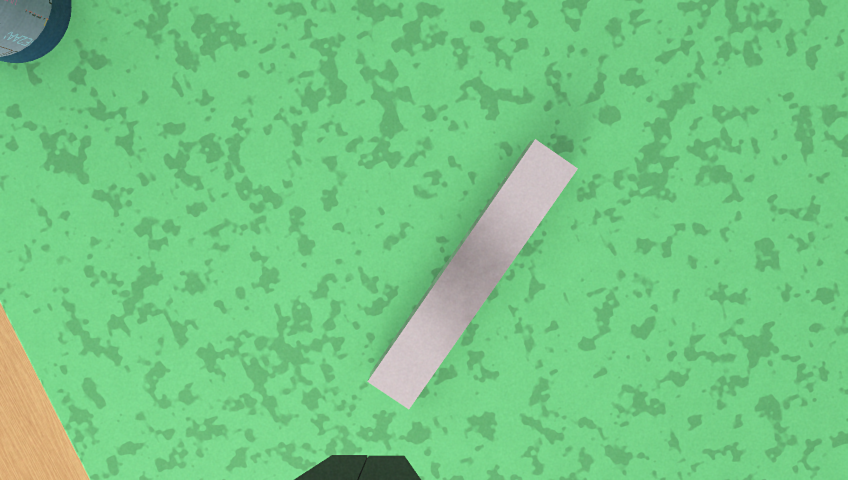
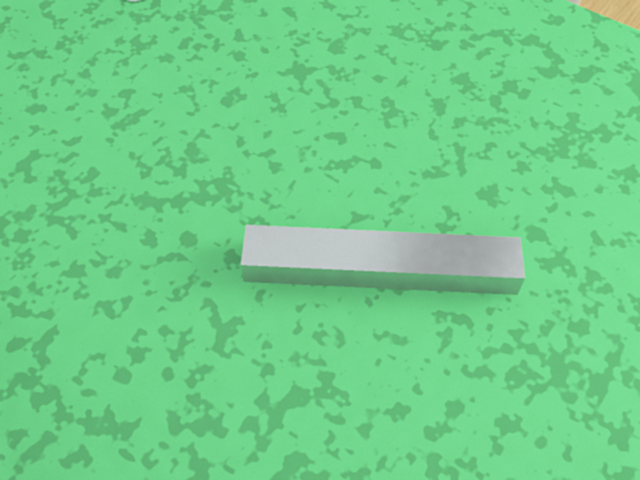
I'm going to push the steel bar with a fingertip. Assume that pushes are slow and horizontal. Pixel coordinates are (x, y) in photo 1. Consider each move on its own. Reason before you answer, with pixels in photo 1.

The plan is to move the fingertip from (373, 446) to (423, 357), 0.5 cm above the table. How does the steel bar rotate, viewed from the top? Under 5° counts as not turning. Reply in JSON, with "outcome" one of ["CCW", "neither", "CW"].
Center of mass: (469, 274)
The line of the push goes through the center of mass.
That leaves almost no lever to turn it.
Answer: {"outcome": "neither"}

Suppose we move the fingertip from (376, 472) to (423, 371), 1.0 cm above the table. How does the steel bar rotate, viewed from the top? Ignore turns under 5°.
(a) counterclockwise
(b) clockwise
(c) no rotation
Center of mass: (469, 274)
The line of the push goes through the center of mass.
That leaves almost no lever to turn it.
Answer: c

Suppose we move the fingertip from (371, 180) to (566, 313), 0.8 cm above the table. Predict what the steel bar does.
Center of mass: (469, 274)
Looking along the push, its line passes 1.0 cm left of the center of mass.
Pushing on the left turns it clockwise.
Answer: It slides, and turns clockwise by about 50° (seen from above).
